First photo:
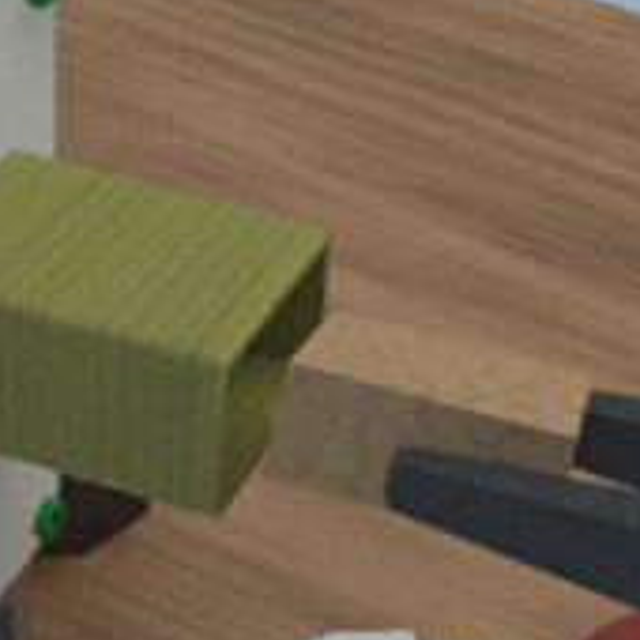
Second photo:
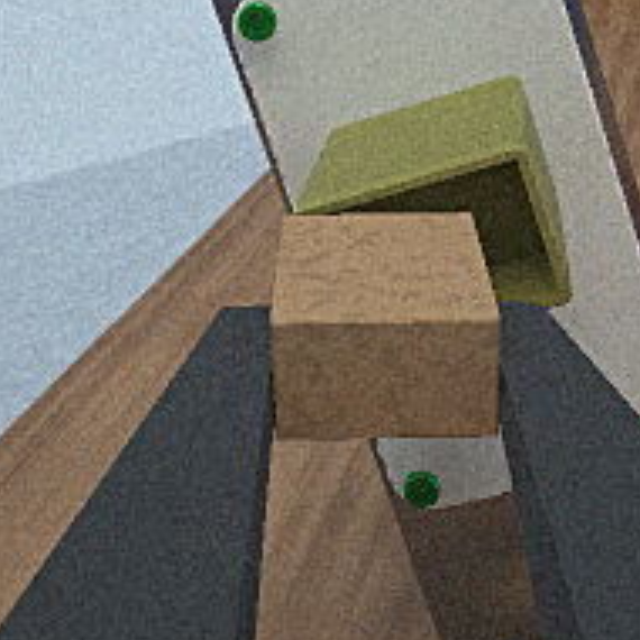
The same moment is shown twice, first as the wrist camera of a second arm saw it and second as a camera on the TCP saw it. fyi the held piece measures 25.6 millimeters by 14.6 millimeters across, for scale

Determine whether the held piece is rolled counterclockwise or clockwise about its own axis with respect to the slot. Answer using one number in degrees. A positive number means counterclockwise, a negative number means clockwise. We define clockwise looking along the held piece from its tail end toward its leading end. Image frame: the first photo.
-18
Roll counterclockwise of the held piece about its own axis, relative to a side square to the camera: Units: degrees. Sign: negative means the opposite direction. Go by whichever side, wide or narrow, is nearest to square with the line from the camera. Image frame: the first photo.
19
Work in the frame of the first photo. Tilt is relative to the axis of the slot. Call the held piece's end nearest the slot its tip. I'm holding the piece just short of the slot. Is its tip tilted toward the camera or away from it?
Toward the camera.
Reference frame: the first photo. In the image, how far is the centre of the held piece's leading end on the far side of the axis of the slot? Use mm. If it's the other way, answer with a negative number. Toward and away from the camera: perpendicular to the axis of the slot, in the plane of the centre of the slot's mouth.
-7
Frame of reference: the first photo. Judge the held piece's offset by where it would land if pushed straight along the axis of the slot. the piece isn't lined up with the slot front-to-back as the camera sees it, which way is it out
forward, toward the camera
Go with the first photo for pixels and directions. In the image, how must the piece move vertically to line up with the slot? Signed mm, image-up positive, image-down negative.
+1 mm
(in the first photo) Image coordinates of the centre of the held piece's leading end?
[300, 388]
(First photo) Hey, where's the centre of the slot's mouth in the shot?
[277, 370]
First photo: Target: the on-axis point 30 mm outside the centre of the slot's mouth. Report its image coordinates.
[500, 431]
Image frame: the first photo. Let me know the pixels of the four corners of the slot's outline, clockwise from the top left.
[328, 243], [317, 371], [223, 506], [230, 368]
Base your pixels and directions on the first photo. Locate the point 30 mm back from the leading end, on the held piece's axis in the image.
[535, 451]
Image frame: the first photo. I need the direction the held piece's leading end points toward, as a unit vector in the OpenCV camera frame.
[-0.97, -0.25, 0.06]
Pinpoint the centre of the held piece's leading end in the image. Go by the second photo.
[377, 263]
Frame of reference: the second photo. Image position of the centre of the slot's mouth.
[430, 257]
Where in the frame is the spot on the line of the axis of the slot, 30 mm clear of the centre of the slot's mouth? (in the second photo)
[418, 345]
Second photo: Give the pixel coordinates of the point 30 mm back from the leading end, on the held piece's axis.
[384, 362]
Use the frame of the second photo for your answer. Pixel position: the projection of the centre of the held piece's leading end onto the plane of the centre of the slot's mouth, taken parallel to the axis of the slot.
[380, 249]
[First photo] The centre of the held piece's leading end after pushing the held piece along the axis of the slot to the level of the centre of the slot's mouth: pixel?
[258, 377]
